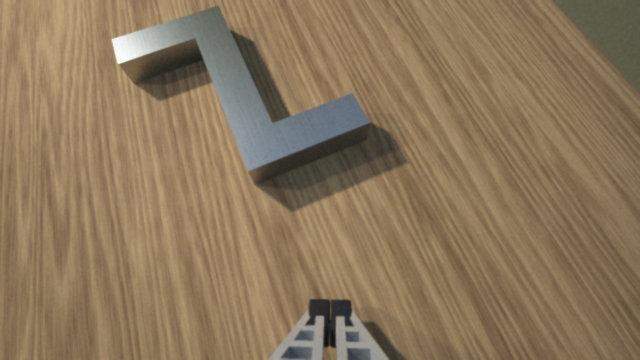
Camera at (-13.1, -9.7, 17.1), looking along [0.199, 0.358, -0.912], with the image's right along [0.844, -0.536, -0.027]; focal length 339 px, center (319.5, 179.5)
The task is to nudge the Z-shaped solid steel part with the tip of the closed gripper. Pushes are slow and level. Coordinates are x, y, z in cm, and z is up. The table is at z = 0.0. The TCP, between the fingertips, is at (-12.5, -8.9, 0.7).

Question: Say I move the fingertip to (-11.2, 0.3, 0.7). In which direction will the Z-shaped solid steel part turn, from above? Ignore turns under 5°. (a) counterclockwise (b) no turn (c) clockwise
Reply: b
